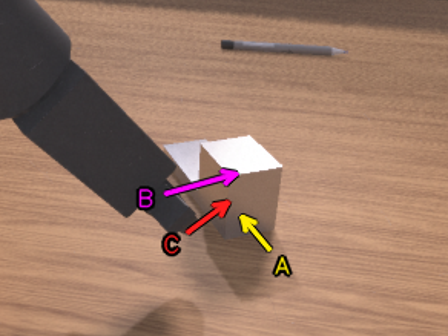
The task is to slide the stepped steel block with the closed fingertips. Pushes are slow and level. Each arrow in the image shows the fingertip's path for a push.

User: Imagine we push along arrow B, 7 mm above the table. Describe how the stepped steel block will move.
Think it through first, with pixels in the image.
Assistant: The push goes from (166, 193) to (235, 173).
In the image, it goes mostly right.
The center of mass is at (226, 181). Projected to the push's height, it's at (225, 193).
The push's line passes above the center of mass.
Pushing right, above the center of mass, turns it clockwise.
Answer: It slides, and turns clockwise by about 40° (seen from above).
